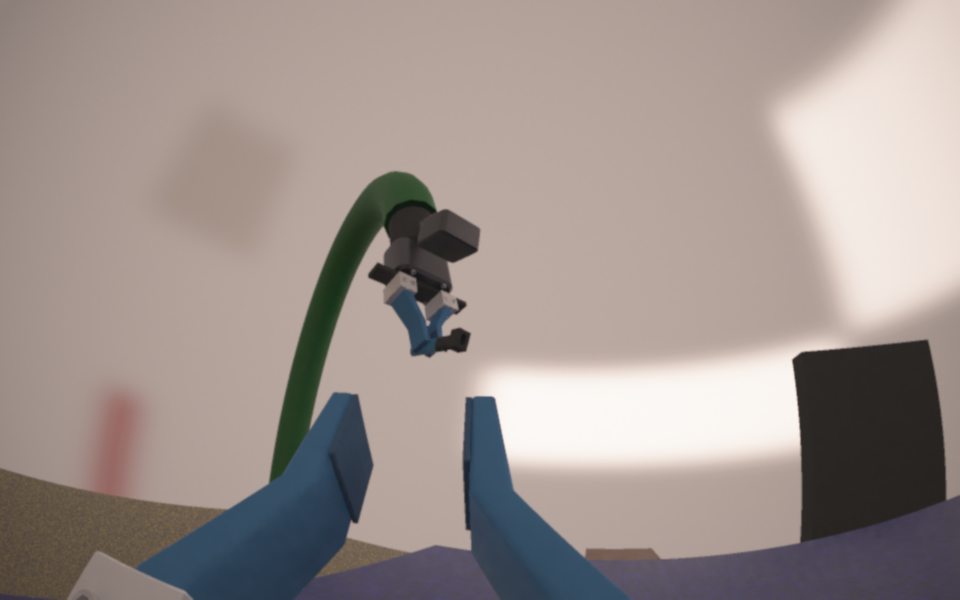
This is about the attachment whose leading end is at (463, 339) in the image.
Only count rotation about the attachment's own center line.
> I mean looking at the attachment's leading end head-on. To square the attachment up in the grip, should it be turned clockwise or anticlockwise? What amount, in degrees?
Anticlockwise, 7°

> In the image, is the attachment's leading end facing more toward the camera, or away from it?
Toward

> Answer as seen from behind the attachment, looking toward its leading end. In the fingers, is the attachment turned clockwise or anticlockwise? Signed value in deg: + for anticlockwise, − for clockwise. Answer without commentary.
7
